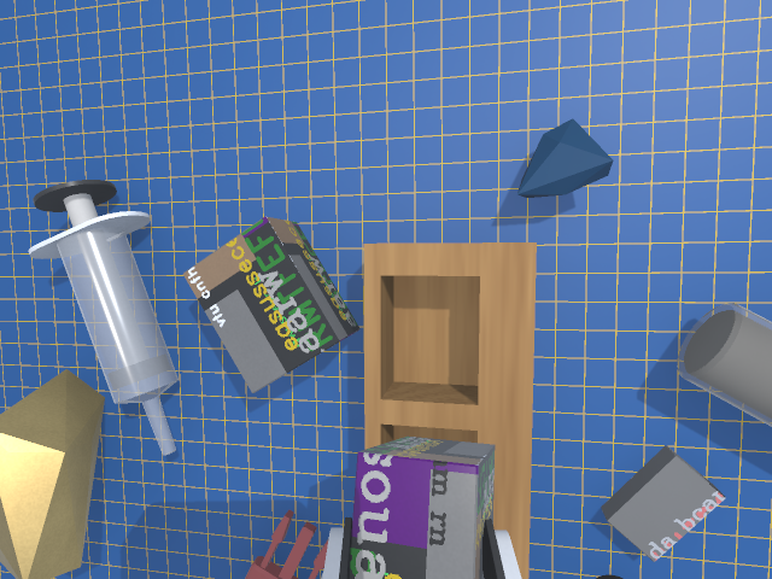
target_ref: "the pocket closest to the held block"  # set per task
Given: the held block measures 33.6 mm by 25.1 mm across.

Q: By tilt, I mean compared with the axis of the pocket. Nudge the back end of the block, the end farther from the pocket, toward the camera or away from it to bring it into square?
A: Away from it

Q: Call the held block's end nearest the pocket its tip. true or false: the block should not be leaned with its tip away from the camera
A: true

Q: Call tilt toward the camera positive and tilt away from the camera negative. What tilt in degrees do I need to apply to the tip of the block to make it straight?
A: +14°

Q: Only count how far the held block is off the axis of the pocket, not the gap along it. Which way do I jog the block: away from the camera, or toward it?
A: away

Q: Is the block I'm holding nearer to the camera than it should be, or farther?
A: It's nearer than it should be.

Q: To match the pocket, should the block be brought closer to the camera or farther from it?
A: Farther

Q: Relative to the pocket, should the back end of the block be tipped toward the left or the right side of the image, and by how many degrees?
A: Toward the right side, 8 degrees

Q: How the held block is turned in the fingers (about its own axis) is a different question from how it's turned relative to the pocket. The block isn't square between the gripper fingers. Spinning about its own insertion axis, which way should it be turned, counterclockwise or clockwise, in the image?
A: counterclockwise

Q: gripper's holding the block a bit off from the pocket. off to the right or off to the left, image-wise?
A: to the right

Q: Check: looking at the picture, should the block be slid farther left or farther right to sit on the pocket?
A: Farther left
